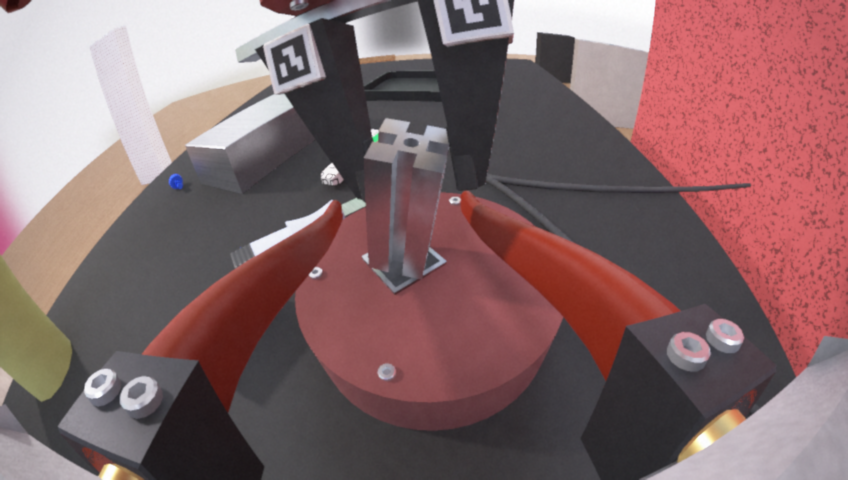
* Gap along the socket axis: 3.6 mm
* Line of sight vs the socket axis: 46 degrees
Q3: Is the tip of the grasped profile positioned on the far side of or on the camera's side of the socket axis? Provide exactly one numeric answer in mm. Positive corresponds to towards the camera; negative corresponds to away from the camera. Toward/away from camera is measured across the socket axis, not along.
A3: -0.1
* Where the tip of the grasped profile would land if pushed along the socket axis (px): (402, 258)
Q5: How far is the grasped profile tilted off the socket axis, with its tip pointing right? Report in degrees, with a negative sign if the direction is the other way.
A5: -7
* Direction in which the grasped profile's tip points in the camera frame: [-0.10, 0.61, 0.79]
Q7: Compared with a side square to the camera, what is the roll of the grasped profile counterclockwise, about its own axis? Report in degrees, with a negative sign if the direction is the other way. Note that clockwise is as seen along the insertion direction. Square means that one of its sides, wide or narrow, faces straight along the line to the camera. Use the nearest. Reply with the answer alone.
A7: -9
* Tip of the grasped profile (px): (401, 252)
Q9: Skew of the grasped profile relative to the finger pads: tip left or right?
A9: Left
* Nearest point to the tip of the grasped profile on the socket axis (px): (402, 252)
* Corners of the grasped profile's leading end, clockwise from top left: (383, 227), (431, 237), (422, 279), (368, 267)
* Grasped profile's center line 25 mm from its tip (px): (405, 207)
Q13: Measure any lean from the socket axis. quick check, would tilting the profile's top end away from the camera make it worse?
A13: no
